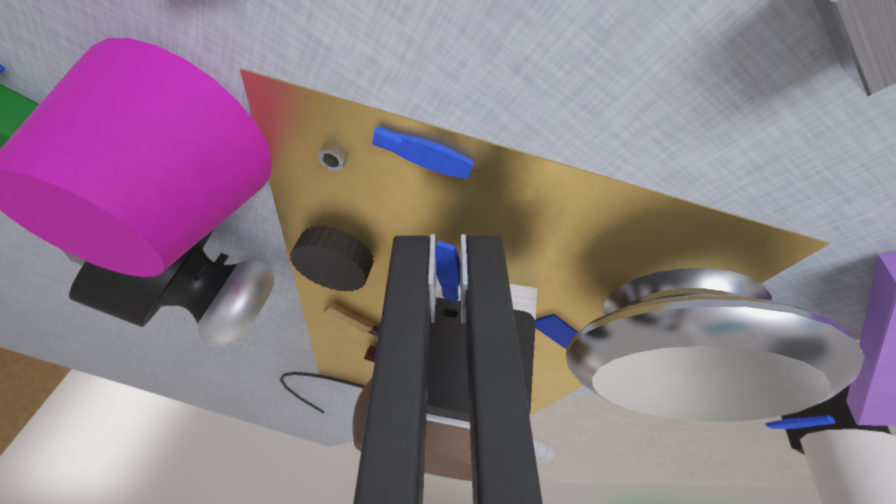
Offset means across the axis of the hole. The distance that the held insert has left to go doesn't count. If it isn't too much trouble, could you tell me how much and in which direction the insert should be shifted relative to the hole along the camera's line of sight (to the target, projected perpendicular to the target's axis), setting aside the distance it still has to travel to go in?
2 mm toward the camera
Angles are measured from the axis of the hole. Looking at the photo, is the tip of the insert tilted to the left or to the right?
To the right.
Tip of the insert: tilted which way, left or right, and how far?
2° to the right
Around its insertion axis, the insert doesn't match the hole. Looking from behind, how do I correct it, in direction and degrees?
Counter-clockwise by 14°
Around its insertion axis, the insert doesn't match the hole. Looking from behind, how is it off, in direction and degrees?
Clockwise by 14°
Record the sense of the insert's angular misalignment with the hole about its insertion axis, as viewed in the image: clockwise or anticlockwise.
clockwise
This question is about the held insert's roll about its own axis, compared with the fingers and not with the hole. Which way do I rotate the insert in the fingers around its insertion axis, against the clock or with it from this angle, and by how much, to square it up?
Against the clock, 25°
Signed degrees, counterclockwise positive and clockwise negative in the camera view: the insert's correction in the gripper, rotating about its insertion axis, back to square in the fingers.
25°
